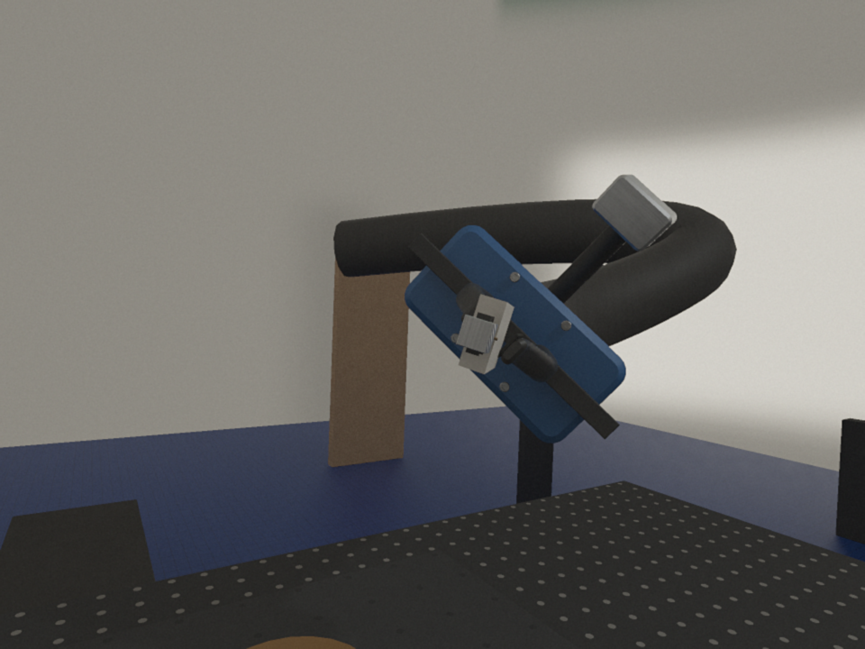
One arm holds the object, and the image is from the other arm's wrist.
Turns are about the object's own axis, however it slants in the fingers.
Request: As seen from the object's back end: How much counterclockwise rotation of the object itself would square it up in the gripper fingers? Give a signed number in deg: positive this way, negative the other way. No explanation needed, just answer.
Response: 27
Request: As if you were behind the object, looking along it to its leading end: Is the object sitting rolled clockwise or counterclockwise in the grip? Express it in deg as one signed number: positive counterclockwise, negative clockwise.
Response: -27
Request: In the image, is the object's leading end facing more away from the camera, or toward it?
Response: toward
